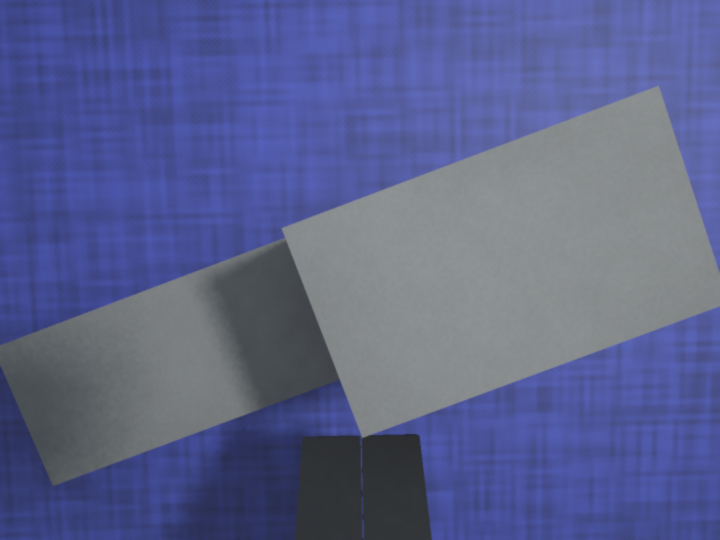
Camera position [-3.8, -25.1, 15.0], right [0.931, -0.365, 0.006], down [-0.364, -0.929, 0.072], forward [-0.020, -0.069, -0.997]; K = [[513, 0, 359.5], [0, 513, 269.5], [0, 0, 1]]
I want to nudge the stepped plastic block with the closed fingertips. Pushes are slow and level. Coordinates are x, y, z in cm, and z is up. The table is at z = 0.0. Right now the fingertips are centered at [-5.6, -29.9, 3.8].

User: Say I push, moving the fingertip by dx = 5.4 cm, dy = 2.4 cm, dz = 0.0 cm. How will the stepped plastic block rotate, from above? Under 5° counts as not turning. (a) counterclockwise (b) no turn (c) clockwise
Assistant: a

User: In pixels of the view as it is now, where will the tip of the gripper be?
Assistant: [549, 276]
